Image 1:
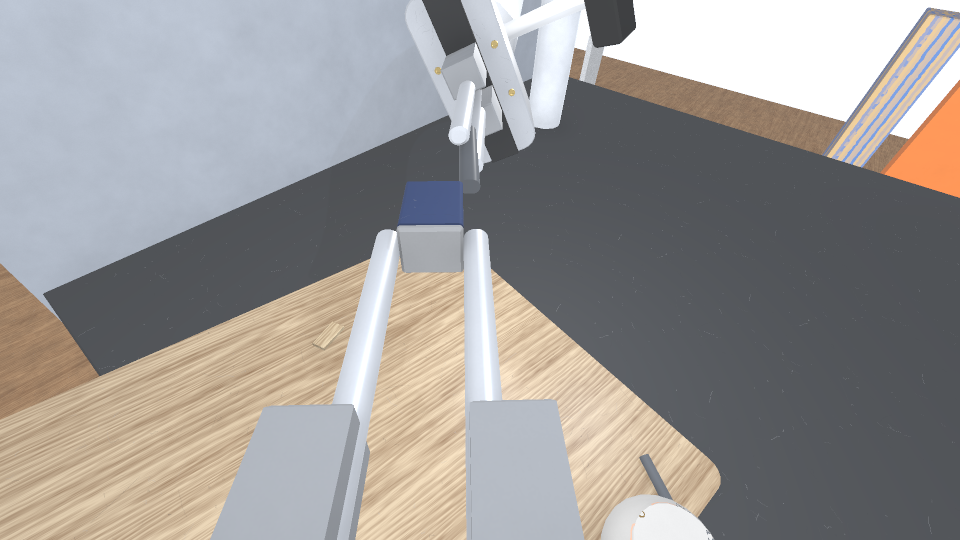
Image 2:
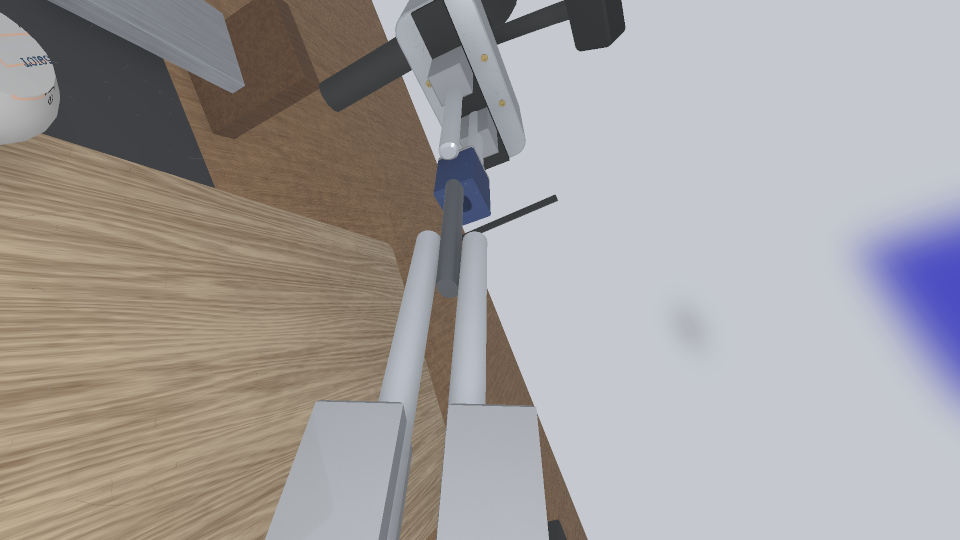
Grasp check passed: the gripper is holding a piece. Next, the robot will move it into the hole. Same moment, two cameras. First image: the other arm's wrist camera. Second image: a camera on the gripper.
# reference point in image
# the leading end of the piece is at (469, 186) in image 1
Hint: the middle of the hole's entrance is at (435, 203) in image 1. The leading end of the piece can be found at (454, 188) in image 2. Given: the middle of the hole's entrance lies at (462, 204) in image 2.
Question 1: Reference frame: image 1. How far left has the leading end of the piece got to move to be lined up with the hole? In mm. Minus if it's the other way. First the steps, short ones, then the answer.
Tip at (469, 186), hole at (435, 203)
Gap along the axis ≈ 8.4 mm
Pushed straight in, it lands at (469, 196)
Its miss has a component of 34.1 px right
Scale that way ≈ 2.38 px/mm
Offset = 34.1 / 2.38 = 14.3 mm
Answer: 14.3
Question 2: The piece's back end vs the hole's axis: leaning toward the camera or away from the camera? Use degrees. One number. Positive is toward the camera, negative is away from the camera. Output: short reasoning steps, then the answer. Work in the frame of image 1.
Tip at (469, 186)
30 mm back along its center line: (468, 156)
If it were straight, that would be at (468, 156)
The difference has a component of 0.0 px away from the camera
At about 1.91 px/mm, that's 0.0 / 1.91 = 0.0 mm
Its back end leans asin(0.0 / 30) = 0° that way
Answer: 0
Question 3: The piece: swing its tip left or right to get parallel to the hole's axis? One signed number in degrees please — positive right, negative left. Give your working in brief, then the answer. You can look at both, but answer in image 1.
Tip at (469, 186)
30 mm back along its center line: (468, 156)
If it were straight, that would be at (468, 156)
The difference has a component of 0.0 px left
At about 2.03 px/mm, that's 0.0 / 2.03 = 0.0 mm
Its back end leans asin(0.0 / 30) = 0° that way
Answer: 0
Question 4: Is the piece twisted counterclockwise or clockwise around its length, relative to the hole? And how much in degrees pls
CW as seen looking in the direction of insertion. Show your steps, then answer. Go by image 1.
Across its tip, its midline runs from (459, 186) to (480, 186)
Matched to the hole, that would run from (459, 186) to (480, 186)
So it's rolled about 0°
Answer: 0°
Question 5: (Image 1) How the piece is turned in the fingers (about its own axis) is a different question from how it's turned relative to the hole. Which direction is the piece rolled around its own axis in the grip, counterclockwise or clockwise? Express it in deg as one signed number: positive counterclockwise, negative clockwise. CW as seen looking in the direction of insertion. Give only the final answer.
24
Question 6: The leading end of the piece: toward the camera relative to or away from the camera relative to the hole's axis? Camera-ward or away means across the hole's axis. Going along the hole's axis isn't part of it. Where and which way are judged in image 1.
toward
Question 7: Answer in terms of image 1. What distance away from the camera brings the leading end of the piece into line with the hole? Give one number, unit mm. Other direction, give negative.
3.8
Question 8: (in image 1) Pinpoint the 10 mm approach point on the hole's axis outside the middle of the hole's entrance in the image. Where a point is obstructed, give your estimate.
(436, 191)
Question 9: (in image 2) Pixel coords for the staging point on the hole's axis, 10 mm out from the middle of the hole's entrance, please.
(462, 216)
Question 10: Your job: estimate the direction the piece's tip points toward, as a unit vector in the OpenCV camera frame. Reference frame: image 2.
[-0.01, -0.69, 0.72]
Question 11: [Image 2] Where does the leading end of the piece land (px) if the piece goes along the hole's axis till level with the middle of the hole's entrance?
(455, 178)
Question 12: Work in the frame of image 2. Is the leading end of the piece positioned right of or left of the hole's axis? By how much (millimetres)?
left, 4.1 mm
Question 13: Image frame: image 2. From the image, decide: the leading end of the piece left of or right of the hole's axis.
left
